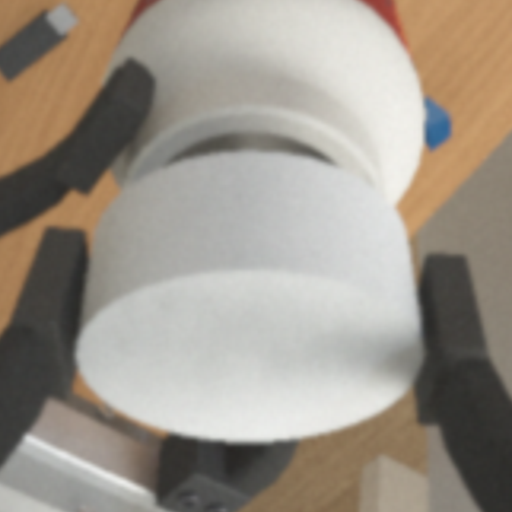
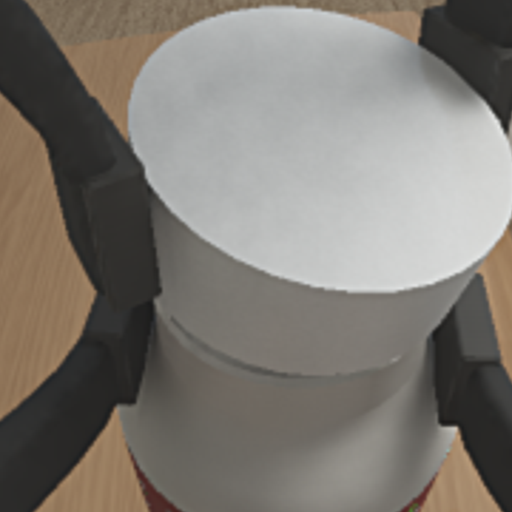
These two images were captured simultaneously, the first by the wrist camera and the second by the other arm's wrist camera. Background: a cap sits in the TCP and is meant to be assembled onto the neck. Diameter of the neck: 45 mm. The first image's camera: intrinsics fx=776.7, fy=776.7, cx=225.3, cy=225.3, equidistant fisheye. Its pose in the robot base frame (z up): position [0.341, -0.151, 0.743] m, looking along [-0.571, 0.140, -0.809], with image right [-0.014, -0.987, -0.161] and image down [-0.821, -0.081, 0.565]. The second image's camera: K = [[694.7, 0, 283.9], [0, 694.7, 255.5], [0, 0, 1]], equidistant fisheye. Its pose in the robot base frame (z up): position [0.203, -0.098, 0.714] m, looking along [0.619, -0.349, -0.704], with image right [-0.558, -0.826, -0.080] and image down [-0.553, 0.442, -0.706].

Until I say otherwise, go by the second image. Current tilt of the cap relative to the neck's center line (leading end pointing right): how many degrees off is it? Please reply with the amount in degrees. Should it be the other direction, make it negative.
-10

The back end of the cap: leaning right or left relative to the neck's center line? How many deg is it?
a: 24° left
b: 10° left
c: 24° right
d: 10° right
d

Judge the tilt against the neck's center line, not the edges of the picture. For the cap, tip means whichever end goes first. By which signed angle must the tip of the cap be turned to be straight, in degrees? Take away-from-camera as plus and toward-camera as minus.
-8°

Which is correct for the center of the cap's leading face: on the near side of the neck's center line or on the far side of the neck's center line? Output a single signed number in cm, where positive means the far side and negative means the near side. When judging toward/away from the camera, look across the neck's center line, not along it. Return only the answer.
-0.01

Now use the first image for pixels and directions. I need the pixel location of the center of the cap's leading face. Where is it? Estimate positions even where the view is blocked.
[250, 261]

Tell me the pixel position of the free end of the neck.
[253, 225]

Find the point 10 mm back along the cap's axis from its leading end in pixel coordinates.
[250, 314]

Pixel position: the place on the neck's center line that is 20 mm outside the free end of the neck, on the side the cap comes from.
[246, 310]

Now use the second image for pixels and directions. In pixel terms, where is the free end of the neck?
[296, 262]

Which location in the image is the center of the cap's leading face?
[299, 220]

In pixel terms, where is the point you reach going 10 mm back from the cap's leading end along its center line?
[314, 174]

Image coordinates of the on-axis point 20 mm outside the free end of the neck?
[302, 159]

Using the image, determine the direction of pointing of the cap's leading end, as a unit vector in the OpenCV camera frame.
[-0.19, 0.58, 0.79]

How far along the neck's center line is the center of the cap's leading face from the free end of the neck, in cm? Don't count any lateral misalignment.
0.89 cm

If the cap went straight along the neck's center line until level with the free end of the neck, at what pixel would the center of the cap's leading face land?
[296, 263]

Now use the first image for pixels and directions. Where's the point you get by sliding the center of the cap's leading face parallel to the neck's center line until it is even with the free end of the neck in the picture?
[252, 226]
